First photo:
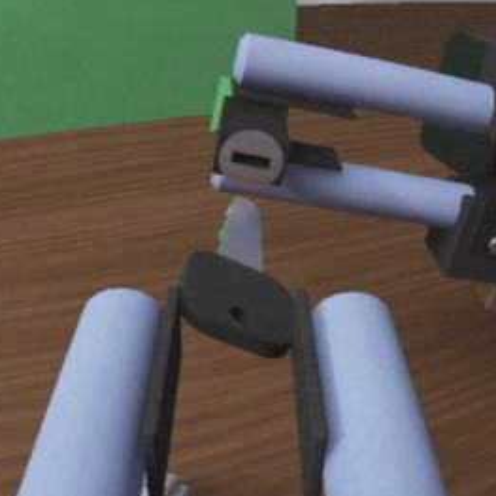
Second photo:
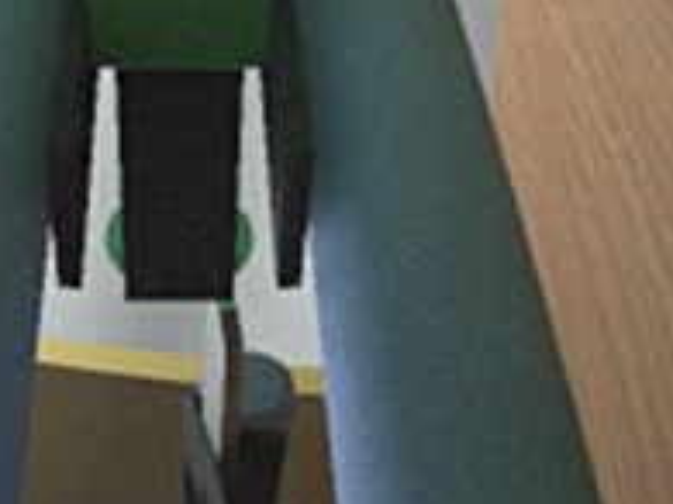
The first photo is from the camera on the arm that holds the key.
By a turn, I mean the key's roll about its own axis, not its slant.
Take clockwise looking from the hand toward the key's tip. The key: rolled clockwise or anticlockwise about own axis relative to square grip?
clockwise
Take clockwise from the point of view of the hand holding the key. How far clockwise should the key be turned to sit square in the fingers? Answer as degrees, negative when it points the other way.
-25
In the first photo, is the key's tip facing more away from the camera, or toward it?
away
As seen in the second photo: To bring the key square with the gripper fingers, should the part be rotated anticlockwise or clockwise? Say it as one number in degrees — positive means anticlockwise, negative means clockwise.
-25
